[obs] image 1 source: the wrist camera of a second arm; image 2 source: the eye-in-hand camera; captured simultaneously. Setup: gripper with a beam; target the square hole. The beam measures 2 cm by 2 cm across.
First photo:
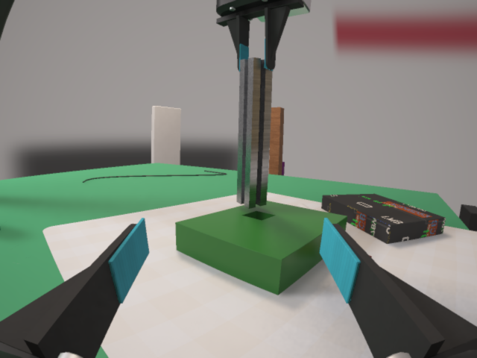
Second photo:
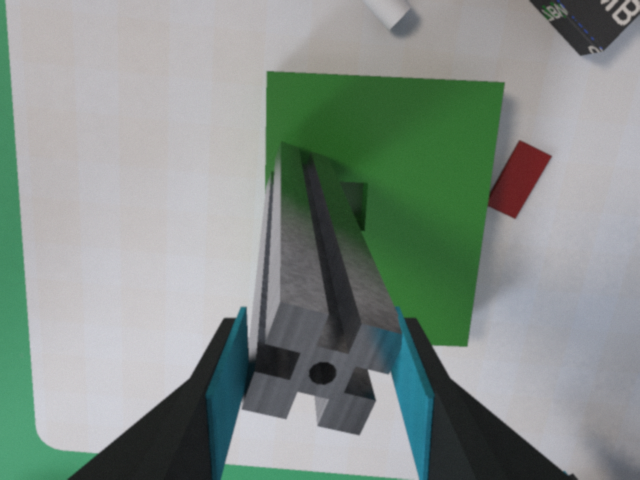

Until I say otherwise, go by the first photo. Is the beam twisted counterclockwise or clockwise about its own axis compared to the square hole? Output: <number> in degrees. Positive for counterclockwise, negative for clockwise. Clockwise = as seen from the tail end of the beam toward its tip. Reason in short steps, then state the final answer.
Across its tip, its midline runs from [242, 205] to [259, 201]
Matched to the square hole, that would run from [244, 206] to [257, 200]
So it's rolled about 17° clockwise
Answer: -17
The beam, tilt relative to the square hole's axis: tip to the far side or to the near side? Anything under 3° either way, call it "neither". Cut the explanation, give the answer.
Far side
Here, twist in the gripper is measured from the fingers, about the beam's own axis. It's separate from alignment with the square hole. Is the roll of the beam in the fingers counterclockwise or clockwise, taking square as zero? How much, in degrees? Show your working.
Across its tip, its midline runs from [242, 205] to [259, 201]
Square in the fingers, that would run from [245, 206] to [257, 200]
So it's rolled about 19° clockwise
Answer: 19° clockwise
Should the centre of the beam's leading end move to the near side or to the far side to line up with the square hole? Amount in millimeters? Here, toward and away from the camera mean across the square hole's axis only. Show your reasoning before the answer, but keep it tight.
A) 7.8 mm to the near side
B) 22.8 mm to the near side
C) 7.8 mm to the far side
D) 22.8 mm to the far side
Tip at [251, 203], square hole at [258, 215]
Gap along the axis ≈ 4.8 mm
Pushed straight in, it lands at [251, 208]
Its miss has a component of 6.6 px to the far side
Scale that way ≈ 0.29 px/mm
Offset = 6.6 / 0.29 = 22.8 mm
Answer: B
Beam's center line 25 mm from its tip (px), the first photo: [252, 177]
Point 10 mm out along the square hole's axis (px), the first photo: [259, 203]
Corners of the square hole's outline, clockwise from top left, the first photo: [241, 215], [256, 210], [275, 215], [261, 220]
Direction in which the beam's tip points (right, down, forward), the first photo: [-0.02, 0.96, 0.28]
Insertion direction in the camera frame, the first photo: [-0.03, 0.99, 0.16]
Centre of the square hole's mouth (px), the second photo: [341, 206]
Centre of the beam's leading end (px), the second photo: [296, 172]
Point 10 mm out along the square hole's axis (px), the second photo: [342, 211]
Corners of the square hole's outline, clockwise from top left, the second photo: [318, 180], [368, 182], [364, 231], [316, 229]
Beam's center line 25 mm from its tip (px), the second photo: [299, 189]
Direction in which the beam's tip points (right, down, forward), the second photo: [-0.08, -0.37, 0.93]
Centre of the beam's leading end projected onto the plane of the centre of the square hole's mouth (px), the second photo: [297, 170]
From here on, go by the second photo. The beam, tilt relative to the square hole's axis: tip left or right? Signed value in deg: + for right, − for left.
-4
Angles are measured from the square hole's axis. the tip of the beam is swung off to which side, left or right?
left
